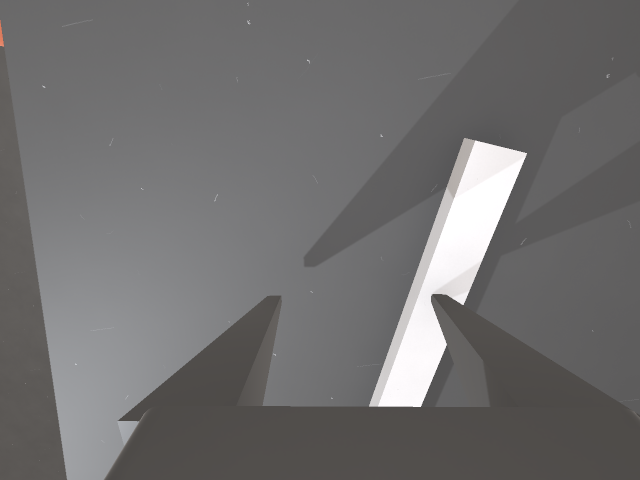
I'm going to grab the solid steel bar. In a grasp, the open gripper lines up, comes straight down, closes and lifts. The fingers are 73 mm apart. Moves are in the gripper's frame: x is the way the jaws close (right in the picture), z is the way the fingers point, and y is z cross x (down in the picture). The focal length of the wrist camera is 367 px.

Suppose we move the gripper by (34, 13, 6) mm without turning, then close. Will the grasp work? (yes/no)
yes

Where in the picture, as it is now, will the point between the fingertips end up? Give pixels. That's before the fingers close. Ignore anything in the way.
(420, 315)

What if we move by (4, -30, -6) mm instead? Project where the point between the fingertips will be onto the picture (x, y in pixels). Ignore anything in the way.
(366, 244)

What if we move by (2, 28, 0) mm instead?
(358, 346)
